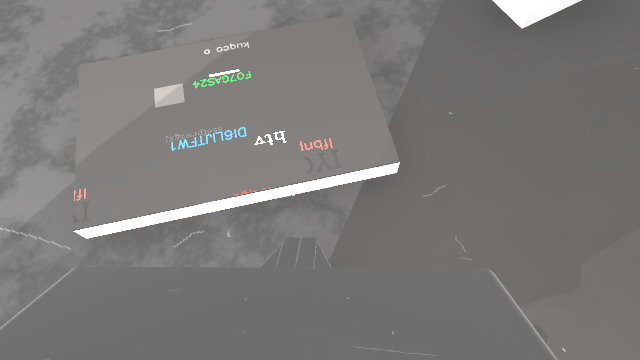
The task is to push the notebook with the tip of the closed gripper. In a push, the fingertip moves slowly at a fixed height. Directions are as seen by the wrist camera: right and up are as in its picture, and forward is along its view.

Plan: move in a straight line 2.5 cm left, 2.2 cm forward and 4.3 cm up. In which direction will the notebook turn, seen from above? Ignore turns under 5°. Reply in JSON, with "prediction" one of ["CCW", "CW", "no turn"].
{"prediction": "no turn"}

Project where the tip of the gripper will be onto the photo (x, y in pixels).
[245, 142]

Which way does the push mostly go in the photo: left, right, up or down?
up
